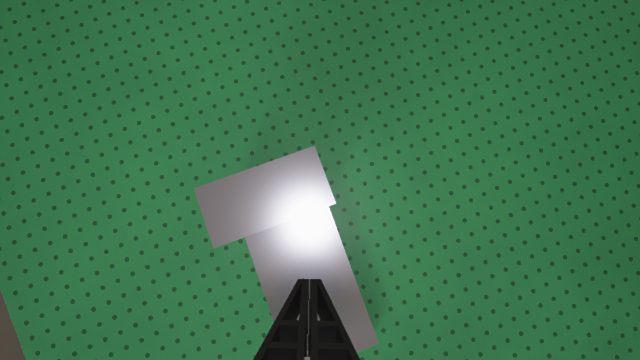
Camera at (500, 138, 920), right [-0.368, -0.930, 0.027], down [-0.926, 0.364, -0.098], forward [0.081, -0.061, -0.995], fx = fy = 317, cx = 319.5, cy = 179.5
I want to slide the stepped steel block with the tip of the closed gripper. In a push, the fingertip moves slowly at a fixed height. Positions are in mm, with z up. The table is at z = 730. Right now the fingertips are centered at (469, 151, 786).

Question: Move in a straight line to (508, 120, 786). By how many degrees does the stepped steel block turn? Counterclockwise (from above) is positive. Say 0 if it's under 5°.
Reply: 14
